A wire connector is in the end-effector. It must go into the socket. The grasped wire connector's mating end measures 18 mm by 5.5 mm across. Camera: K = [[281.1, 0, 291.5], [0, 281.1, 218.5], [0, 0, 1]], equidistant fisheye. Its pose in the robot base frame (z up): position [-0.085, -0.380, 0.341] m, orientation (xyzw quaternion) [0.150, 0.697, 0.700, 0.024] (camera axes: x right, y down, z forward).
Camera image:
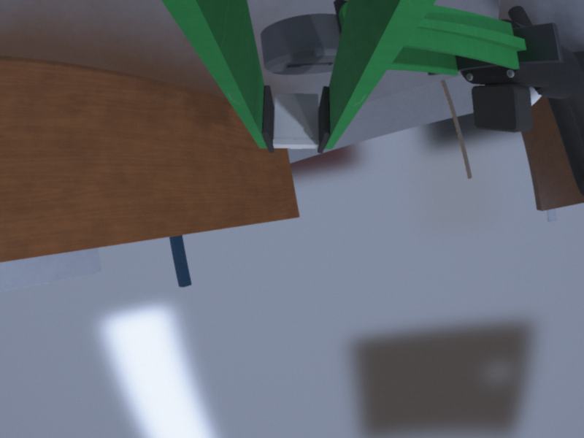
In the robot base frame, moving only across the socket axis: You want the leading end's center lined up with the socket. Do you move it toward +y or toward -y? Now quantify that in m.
0.0036 m -y

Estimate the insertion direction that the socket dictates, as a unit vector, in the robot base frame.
[-0.14, -0.32, -0.94]

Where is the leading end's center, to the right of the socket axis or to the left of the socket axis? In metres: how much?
0.0070 m left

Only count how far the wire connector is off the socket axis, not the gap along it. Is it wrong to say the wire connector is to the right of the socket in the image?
Yes

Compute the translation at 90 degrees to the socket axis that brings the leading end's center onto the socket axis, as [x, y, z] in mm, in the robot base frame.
[-7.4, -3.6, 2.3]

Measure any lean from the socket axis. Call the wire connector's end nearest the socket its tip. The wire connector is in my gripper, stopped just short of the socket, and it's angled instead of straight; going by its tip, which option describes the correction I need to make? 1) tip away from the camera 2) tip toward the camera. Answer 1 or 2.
2

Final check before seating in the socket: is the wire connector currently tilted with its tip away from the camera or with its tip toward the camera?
It is tilted with its tip 20° away from the camera.

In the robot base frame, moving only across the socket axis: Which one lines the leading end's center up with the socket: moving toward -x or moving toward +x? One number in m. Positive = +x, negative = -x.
-0.0074

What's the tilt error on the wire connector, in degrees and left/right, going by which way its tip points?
6° right

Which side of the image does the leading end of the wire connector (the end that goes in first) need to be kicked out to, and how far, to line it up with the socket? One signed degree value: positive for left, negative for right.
6°

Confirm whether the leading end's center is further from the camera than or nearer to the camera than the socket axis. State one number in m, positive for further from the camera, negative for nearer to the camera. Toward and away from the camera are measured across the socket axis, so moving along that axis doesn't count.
0.0050

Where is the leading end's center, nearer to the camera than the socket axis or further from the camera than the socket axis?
further
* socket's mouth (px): (309, 64)
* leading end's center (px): (296, 95)
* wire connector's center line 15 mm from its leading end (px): (296, 128)
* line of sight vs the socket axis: 79 degrees
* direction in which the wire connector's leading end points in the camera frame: [0.02, -1.00, 0.00]
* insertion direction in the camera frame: [-0.11, -0.94, -0.33]
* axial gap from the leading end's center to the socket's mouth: 0.0120 m
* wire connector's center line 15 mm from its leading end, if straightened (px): (300, 130)
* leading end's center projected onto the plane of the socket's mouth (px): (293, 68)
